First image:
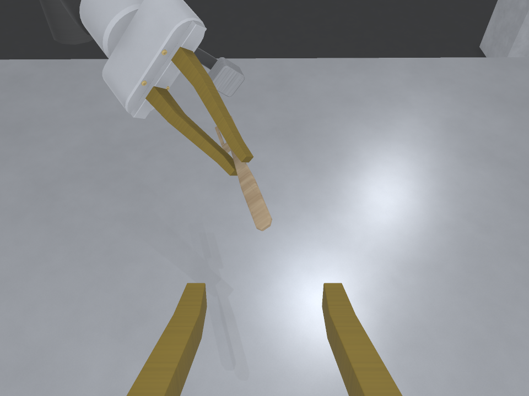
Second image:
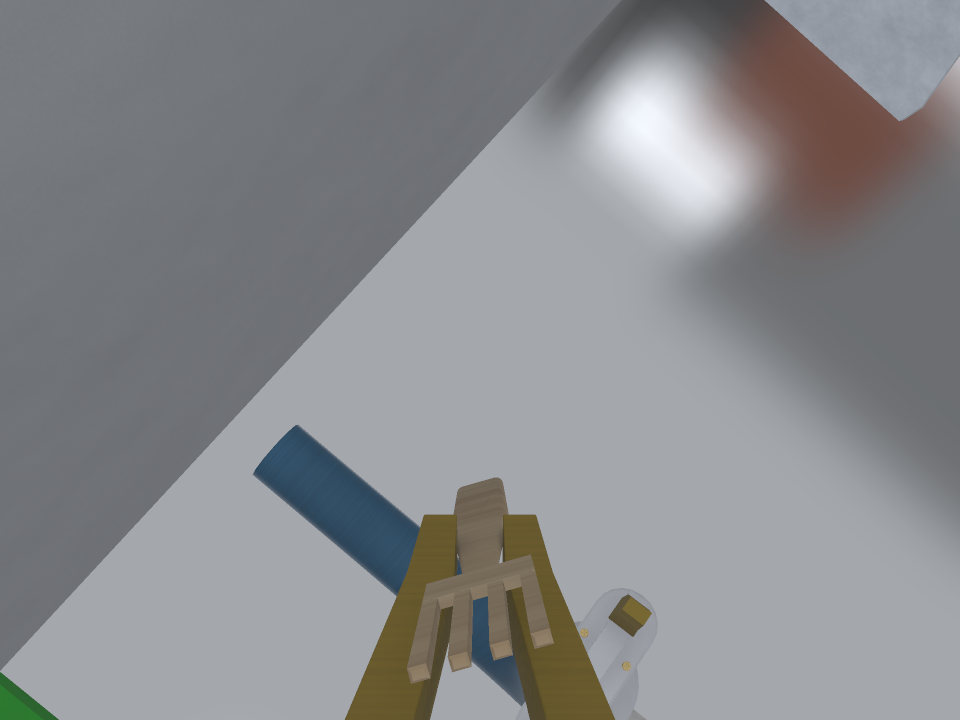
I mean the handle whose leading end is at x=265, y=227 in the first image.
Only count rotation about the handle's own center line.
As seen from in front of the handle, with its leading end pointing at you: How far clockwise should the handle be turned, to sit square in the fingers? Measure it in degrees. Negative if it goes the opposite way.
-16

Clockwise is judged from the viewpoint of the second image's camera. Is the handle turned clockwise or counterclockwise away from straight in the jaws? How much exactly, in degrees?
counterclockwise, 16 deg

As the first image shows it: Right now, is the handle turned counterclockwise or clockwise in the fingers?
clockwise

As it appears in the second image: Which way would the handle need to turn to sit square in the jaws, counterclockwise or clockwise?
clockwise
